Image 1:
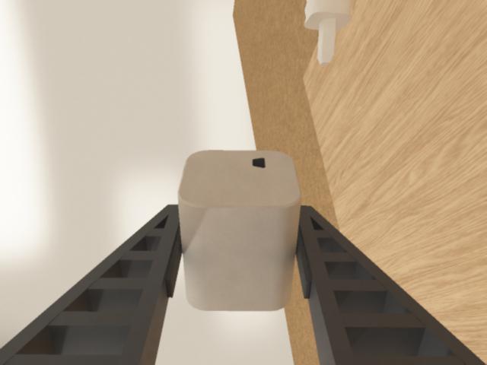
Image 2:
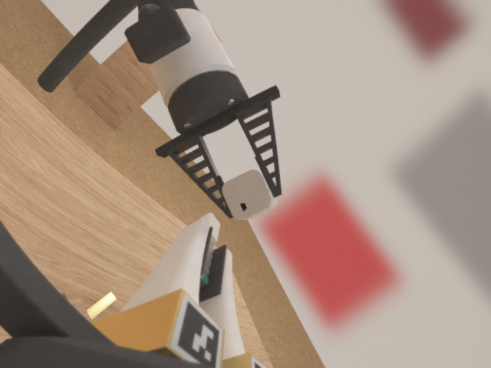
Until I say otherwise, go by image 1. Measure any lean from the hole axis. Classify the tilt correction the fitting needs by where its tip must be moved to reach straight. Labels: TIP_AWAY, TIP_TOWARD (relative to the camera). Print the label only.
TIP_AWAY
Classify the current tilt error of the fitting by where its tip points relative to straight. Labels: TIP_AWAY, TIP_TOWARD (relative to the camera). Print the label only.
TIP_TOWARD
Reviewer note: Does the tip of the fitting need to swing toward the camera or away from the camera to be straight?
The tip needs to swing 30° away from the camera.
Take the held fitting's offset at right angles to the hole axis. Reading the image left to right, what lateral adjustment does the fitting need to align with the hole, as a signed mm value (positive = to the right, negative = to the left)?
-13.7 mm
